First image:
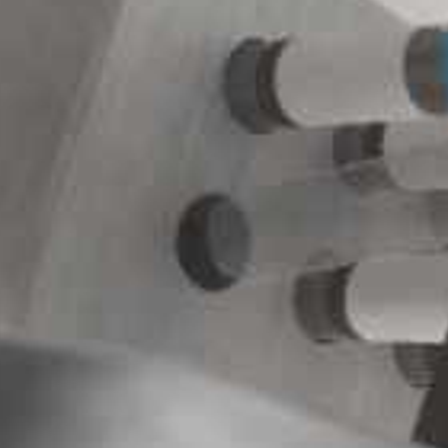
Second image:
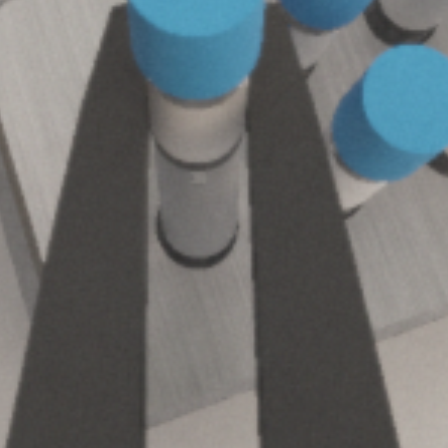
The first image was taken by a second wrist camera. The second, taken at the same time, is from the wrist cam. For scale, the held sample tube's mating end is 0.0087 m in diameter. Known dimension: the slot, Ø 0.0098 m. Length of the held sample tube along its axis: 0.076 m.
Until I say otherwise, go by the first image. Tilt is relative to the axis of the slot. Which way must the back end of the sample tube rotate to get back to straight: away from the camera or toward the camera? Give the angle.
Away from the camera, 3°
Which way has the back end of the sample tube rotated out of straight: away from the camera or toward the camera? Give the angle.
Toward the camera, 3°
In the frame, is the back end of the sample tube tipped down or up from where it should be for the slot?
up
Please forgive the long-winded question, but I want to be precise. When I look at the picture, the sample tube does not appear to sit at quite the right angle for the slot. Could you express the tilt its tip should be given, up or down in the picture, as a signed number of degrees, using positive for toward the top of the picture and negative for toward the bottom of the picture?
+8°
